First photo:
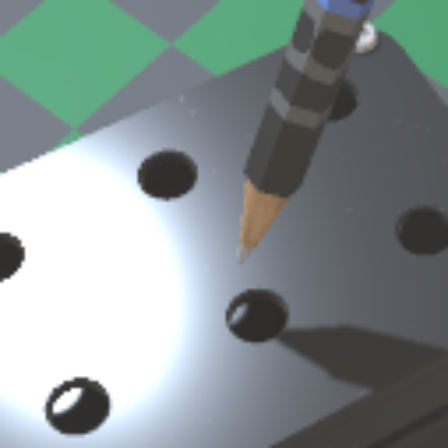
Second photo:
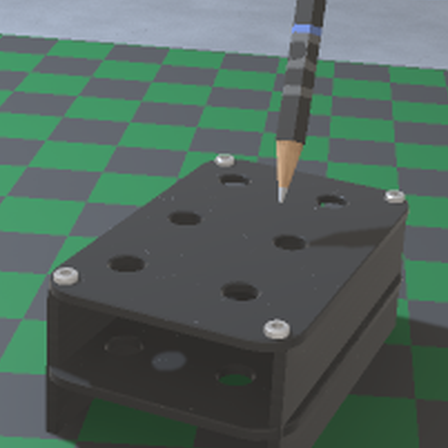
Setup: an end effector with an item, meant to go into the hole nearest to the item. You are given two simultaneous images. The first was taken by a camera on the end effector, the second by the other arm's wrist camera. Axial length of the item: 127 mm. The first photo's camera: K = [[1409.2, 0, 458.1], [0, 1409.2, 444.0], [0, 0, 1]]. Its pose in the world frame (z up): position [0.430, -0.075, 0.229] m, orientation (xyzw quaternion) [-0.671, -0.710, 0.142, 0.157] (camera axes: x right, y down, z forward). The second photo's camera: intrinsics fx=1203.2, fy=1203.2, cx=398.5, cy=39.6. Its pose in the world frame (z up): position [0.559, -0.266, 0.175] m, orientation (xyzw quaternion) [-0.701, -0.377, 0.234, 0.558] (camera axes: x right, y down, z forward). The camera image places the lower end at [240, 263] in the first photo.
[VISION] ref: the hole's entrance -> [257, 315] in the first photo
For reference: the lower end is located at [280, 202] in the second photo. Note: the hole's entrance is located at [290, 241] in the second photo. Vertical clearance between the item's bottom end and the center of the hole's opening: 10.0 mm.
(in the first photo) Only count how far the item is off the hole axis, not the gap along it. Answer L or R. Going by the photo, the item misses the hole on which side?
L
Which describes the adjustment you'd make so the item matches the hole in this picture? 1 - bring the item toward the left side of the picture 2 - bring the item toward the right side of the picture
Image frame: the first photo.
2
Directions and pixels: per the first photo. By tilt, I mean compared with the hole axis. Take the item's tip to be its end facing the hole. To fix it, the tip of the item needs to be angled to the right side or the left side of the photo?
It needs to be angled to the right side.
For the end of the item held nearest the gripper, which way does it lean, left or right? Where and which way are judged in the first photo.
right
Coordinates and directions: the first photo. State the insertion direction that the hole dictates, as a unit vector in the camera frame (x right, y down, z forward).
[-0.03, 0.41, 0.91]
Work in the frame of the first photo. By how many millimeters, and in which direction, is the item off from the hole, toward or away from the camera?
3.4 mm away from the camera
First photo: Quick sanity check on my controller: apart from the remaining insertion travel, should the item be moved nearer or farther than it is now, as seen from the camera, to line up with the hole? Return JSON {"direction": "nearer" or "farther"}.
{"direction": "nearer"}
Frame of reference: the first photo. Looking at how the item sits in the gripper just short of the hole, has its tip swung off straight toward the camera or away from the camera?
Its tip has swung 16.3° toward the camera.
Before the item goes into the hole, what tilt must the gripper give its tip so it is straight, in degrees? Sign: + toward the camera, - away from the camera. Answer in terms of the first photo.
-16.3°
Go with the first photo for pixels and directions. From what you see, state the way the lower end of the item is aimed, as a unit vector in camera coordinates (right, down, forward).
[-0.38, 0.67, 0.64]
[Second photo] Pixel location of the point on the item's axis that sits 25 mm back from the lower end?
[295, 107]
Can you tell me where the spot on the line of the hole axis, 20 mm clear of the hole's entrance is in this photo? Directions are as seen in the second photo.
[296, 169]
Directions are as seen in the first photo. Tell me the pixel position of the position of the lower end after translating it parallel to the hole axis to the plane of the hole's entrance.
[247, 297]
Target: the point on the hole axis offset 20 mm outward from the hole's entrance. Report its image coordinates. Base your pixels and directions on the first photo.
[243, 244]
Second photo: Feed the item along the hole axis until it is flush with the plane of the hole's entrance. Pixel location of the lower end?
[278, 238]
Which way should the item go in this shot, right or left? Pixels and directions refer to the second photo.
It should go right.
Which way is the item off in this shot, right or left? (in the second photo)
It's off to the left.
